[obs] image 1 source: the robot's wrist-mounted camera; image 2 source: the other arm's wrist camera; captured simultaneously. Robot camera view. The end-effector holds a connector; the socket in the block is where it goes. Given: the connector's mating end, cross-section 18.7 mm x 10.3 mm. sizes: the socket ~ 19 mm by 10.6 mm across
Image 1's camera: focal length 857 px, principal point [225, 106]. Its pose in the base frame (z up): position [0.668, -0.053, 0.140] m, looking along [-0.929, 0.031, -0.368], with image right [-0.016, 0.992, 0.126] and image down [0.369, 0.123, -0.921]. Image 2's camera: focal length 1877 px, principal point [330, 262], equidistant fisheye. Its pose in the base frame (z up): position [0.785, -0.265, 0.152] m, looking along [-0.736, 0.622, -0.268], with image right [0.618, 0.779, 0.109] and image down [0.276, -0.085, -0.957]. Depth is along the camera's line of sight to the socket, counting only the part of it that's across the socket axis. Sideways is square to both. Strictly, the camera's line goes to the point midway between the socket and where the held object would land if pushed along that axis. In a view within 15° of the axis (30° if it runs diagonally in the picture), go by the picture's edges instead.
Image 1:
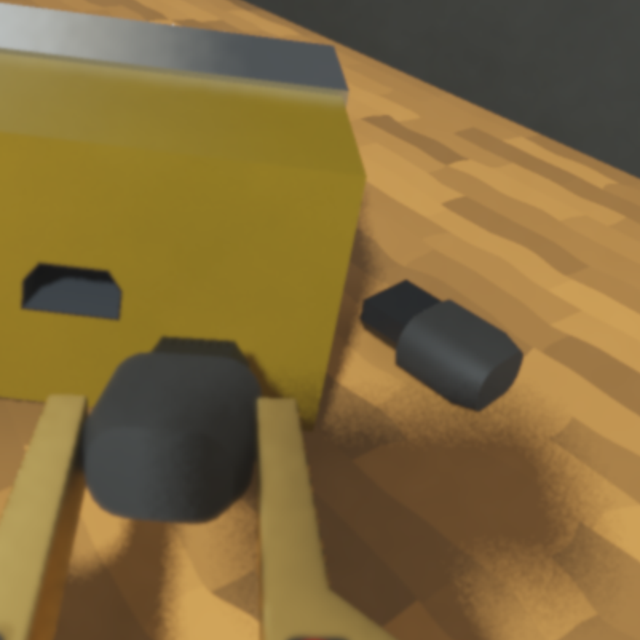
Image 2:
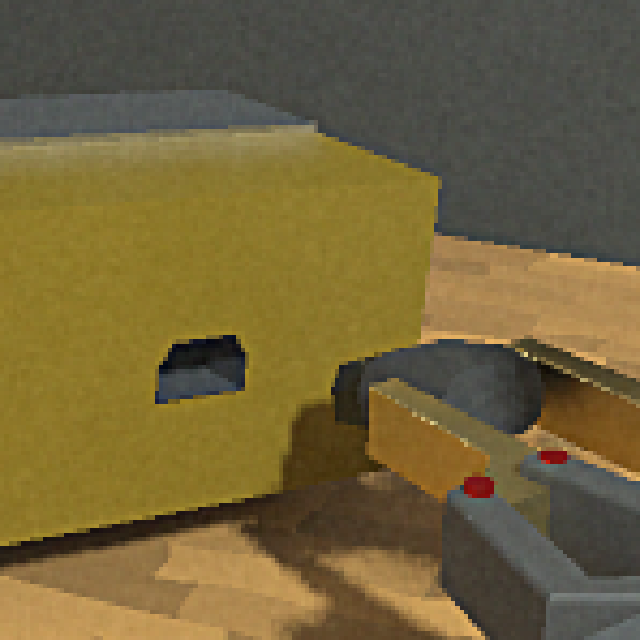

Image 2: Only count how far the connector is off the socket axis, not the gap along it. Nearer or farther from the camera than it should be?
farther
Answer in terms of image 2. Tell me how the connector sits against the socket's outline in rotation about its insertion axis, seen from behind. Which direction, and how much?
Counterclockwise, 7 degrees
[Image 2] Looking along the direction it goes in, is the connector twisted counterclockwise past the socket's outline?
Yes.
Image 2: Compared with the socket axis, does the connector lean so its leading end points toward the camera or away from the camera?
away
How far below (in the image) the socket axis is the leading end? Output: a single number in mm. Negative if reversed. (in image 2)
-12
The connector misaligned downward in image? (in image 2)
No
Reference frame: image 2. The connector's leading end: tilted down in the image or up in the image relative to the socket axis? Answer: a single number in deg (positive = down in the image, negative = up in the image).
+9
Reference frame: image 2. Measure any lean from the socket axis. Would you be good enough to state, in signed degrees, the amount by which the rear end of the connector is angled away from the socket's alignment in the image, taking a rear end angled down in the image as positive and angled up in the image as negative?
-9°
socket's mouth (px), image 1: [72, 290]
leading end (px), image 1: [197, 365]
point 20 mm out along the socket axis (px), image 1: [51, 355]
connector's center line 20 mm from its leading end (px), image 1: [179, 416]
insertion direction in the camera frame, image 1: [0.02, -0.37, 0.93]
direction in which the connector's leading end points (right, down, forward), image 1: [0.11, -0.10, 0.99]
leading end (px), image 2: [373, 383]
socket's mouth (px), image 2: [202, 368]
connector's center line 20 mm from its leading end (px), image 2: [436, 392]
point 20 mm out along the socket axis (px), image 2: [267, 404]
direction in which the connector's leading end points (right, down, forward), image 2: [-0.52, -0.03, 0.85]
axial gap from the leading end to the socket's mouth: 18 mm
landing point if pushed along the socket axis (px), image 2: [313, 352]
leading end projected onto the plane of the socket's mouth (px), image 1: [202, 306]
